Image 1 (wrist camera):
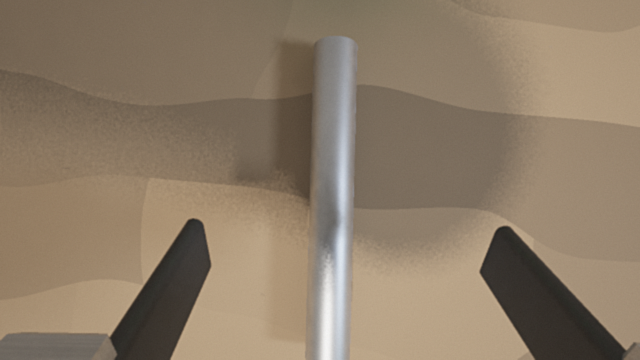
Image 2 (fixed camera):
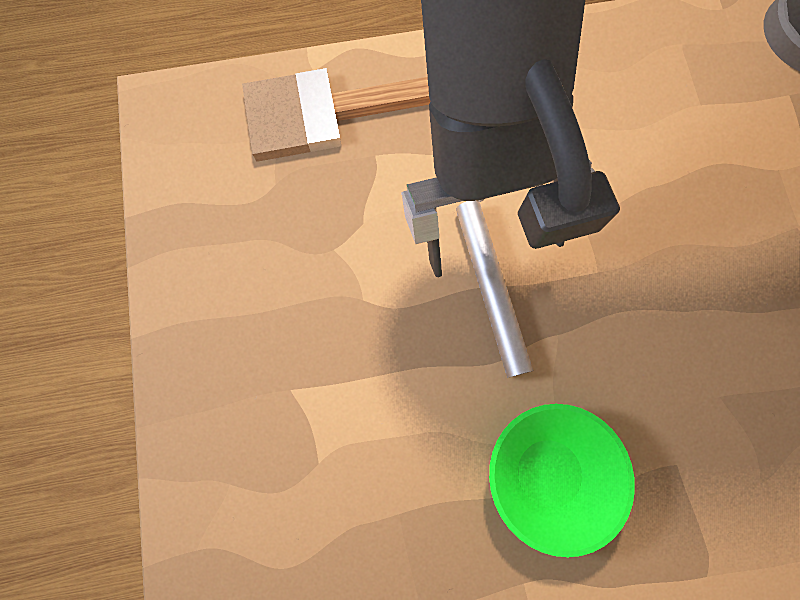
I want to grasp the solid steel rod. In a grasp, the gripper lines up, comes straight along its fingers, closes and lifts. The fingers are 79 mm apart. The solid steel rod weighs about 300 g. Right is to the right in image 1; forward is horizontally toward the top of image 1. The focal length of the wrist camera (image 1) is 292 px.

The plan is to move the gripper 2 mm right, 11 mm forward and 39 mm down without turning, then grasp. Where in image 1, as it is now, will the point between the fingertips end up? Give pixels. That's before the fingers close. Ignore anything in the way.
(342, 202)

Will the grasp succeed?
Yes.

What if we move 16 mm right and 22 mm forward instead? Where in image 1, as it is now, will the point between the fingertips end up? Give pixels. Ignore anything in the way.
(402, 169)

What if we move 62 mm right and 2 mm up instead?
(567, 246)

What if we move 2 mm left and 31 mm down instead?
(333, 230)
